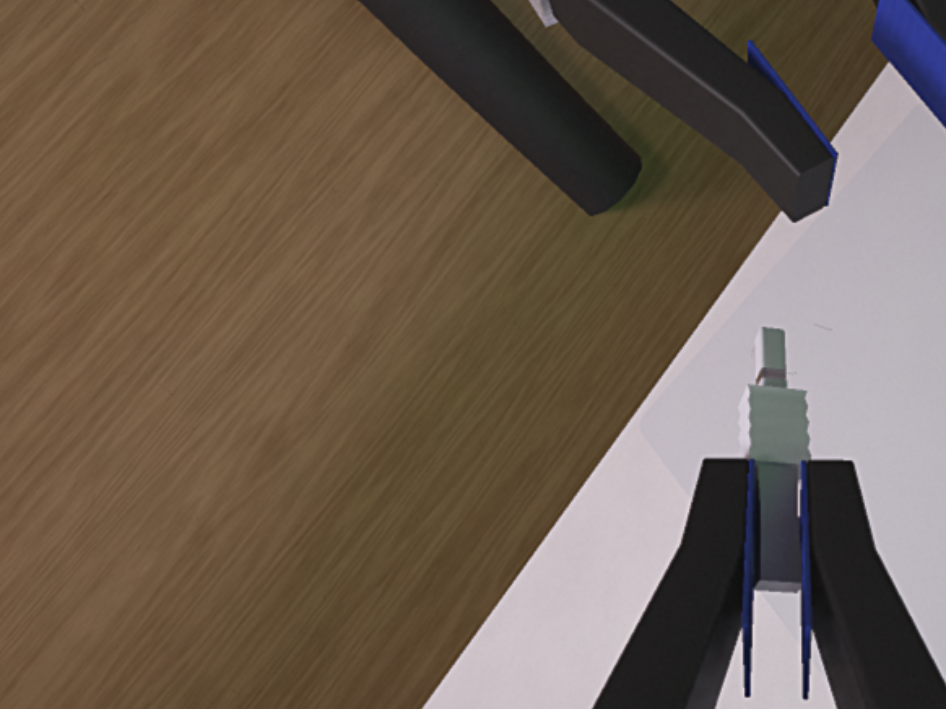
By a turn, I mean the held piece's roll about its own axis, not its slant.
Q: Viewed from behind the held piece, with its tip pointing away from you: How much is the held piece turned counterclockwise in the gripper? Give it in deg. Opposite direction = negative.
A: -14

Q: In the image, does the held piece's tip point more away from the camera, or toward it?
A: away
